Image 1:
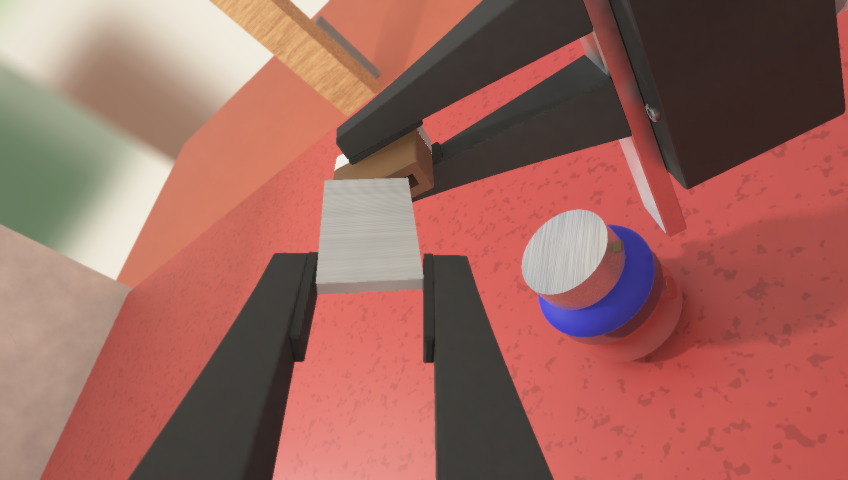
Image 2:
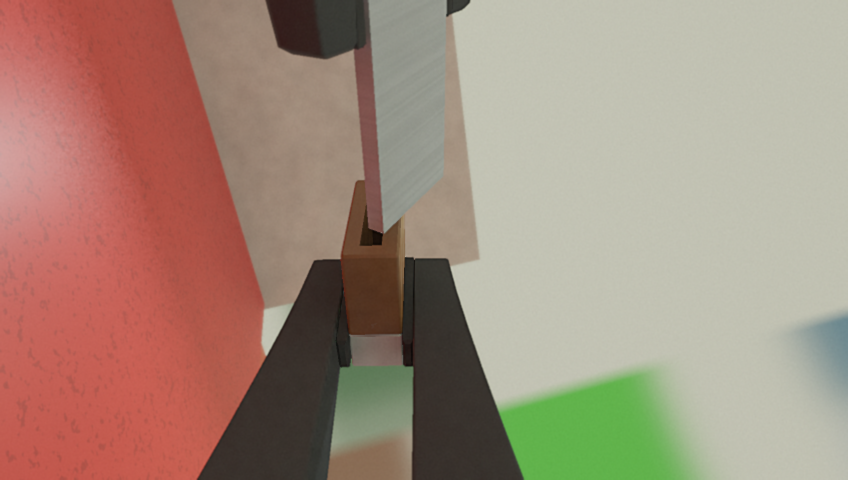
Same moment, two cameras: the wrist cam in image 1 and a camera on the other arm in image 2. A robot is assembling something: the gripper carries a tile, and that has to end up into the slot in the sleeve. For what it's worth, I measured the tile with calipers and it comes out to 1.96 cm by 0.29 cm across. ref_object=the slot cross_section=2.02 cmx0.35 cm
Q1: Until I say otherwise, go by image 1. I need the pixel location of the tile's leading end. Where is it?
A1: x=366, y=183
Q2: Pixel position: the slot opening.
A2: x=380, y=196
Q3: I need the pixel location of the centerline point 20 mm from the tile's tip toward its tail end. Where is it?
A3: x=368, y=231
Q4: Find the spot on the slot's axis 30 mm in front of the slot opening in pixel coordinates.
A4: x=374, y=278
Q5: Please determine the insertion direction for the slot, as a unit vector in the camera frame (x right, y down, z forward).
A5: [-0.02, -0.62, 0.79]
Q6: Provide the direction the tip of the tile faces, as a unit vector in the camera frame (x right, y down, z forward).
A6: [-0.10, -0.58, 0.81]
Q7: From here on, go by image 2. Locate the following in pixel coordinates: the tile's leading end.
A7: x=408, y=201
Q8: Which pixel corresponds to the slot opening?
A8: x=374, y=213
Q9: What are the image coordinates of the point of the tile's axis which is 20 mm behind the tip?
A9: x=405, y=89
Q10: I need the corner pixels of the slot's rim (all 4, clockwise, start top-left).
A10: x=369, y=185, x=387, y=185, x=381, y=245, x=359, y=245
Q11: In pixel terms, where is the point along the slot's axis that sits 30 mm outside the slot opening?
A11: x=362, y=31
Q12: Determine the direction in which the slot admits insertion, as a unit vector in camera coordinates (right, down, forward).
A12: [0.01, 0.84, 0.55]
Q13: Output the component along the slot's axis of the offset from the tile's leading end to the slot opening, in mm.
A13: 2.2
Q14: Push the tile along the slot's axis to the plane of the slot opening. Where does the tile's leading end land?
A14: x=408, y=212
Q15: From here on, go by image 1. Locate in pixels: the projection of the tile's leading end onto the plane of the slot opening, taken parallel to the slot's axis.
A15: x=367, y=178
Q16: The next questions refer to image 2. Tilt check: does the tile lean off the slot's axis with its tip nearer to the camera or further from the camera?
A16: further
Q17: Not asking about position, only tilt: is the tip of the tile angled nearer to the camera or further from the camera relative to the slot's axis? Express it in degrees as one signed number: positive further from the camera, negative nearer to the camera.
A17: 5
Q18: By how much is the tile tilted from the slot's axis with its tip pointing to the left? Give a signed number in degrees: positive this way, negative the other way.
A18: 0
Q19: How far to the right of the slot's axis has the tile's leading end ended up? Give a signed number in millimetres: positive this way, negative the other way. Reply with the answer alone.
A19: 5.8
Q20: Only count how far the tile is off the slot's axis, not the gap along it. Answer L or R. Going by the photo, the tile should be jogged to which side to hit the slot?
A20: L
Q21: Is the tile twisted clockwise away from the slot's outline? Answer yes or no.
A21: Yes
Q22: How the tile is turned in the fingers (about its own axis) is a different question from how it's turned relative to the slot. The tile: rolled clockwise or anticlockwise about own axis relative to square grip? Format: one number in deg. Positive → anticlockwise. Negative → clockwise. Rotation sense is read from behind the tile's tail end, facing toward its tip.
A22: 0
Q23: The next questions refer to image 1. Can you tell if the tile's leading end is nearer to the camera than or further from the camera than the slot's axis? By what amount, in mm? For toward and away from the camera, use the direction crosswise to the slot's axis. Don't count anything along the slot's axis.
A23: 4.7 mm nearer
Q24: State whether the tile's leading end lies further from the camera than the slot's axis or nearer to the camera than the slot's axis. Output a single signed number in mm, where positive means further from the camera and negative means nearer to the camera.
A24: -4.7
